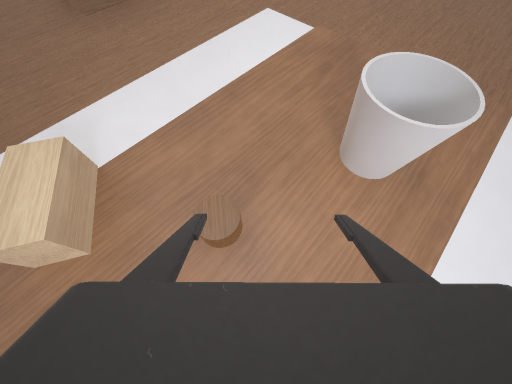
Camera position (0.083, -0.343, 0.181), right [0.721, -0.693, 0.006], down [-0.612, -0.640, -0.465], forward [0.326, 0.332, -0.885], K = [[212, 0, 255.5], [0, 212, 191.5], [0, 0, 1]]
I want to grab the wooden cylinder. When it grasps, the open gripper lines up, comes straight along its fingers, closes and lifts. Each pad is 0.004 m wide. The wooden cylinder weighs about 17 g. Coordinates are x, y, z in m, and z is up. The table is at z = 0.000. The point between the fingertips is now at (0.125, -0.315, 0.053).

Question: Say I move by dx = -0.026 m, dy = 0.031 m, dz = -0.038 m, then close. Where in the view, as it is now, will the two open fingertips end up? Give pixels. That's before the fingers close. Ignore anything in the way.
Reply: (167, 227) and (268, 227)

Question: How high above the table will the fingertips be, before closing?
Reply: 0.015 m

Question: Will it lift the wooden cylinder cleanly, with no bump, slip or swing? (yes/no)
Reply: yes
